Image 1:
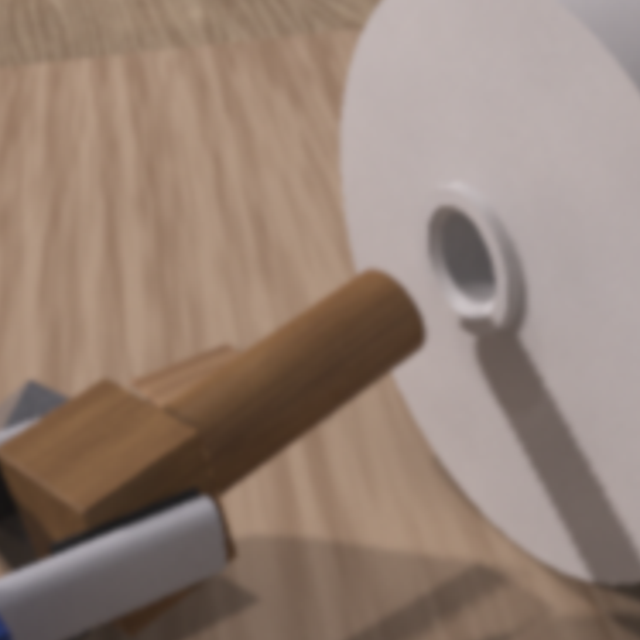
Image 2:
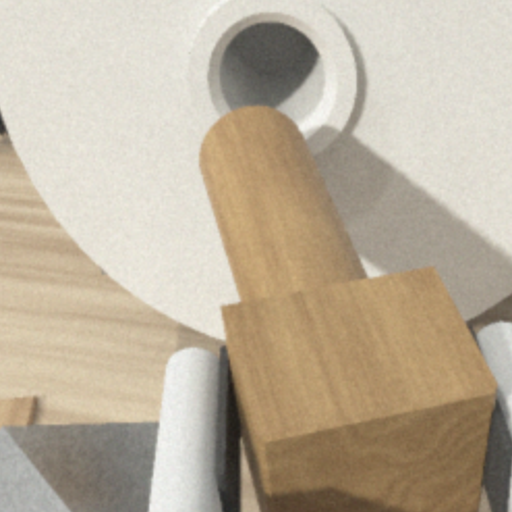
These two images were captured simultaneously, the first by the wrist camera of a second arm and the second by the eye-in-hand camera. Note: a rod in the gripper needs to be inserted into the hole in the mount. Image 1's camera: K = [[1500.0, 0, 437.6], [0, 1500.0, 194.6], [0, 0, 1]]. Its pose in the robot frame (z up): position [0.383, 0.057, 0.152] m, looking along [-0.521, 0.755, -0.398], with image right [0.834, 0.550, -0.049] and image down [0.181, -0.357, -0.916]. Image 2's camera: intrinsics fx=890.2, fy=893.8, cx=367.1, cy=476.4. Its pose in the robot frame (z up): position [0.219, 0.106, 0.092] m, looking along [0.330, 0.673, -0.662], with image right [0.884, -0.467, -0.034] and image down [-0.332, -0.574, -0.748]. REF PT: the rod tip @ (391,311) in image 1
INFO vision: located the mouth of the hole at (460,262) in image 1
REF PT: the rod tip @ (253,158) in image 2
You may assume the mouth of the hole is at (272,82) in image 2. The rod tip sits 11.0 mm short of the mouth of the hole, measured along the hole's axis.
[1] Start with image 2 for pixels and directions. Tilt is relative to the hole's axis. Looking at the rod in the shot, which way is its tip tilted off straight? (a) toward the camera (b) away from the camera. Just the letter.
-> a
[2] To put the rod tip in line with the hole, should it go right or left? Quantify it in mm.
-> 3.1 mm right
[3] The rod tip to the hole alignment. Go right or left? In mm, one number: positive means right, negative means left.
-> 3.1
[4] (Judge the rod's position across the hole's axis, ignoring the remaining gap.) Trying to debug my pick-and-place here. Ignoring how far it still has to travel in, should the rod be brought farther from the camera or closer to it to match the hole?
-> Closer
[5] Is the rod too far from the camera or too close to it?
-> Too far from the camera, by 6.6 mm.
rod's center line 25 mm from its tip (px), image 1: (268,397)
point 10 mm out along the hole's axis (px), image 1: (406,280)
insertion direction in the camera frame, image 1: [0.82, -0.26, 0.50]
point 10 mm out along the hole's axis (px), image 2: (274,107)
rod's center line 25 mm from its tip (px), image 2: (294,266)
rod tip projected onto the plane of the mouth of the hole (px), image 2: (253,129)
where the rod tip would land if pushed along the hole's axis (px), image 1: (449,290)
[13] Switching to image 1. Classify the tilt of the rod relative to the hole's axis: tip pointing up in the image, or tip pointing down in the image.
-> up
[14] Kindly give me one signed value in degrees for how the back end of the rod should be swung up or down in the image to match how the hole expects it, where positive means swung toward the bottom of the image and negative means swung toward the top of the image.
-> -13°
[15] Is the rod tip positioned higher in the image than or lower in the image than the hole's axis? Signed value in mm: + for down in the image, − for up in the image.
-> 3.6
